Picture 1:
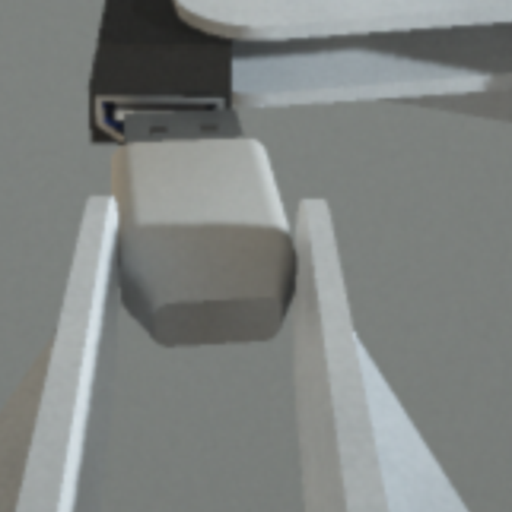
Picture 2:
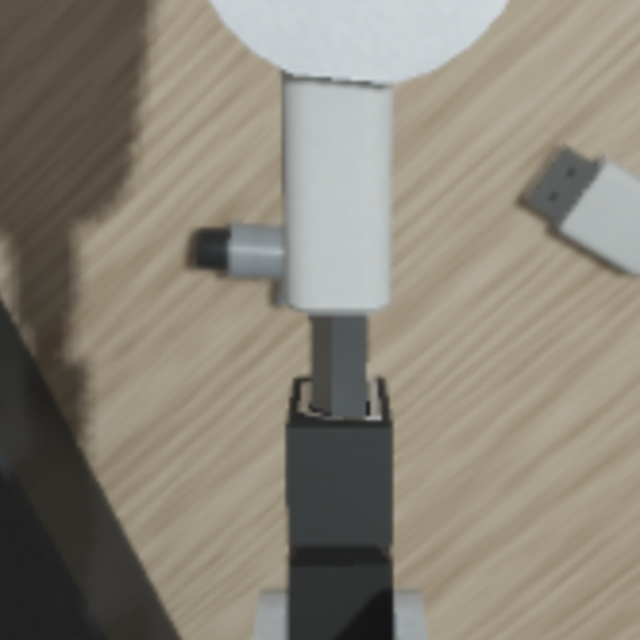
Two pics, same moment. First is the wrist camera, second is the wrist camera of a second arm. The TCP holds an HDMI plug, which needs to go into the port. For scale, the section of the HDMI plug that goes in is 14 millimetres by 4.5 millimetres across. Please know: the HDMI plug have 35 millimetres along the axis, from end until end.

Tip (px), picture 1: (179, 125)
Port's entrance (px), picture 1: (160, 119)
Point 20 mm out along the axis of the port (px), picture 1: (152, 218)
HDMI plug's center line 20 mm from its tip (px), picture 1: (199, 225)
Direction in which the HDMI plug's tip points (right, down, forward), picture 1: [-0.12, -0.44, 0.89]
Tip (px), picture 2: (339, 387)
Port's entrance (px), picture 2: (339, 397)
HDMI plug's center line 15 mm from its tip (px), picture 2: (339, 210)
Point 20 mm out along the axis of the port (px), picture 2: (338, 160)
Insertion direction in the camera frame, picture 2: [0.01, 0.99, 0.17]
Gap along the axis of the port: 1.4 mm
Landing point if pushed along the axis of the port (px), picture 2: (339, 403)
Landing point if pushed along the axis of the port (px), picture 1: (179, 119)

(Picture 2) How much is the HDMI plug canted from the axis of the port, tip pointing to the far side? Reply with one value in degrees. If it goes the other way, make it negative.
8

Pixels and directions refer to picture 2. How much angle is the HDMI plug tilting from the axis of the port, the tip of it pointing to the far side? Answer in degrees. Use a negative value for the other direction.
8

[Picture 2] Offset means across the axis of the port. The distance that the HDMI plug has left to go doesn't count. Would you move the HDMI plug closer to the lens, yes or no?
No

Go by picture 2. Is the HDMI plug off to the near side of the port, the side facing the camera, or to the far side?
near
